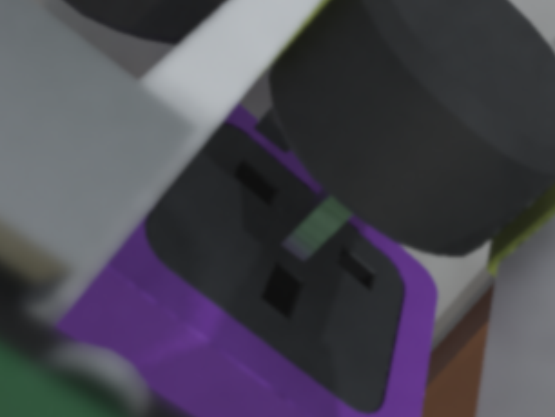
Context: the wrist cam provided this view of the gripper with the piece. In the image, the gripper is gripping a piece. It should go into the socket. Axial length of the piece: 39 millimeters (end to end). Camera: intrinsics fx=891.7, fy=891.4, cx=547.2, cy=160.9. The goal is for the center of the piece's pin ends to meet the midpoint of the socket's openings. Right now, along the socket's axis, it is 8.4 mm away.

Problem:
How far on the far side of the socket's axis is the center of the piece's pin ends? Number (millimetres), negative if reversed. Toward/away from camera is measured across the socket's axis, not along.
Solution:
-1.2

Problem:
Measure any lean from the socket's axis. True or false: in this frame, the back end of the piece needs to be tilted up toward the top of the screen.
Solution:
False

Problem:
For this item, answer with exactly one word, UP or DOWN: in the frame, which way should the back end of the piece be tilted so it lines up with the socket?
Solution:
DOWN

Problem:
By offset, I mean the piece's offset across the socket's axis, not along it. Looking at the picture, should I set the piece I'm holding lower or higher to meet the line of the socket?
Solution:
lower

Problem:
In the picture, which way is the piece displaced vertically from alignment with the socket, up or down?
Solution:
Up

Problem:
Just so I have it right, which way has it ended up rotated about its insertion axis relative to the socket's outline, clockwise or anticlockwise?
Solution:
Clockwise

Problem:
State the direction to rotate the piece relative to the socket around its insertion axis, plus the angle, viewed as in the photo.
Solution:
counterclockwise, 2°

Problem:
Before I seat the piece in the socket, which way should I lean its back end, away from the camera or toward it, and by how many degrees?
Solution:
Away from the camera, by 3 degrees.
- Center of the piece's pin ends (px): [312, 211]
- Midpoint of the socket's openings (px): [295, 259]
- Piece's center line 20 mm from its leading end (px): [397, 127]
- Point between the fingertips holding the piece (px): [448, 70]
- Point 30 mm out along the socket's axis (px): [435, 146]
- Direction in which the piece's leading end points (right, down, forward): [-0.70, 0.62, 0.36]
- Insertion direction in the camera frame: [-0.76, 0.58, 0.29]
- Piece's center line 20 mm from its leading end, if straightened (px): [407, 133]
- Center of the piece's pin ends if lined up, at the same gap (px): [332, 229]
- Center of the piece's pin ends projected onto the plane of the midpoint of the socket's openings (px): [274, 242]
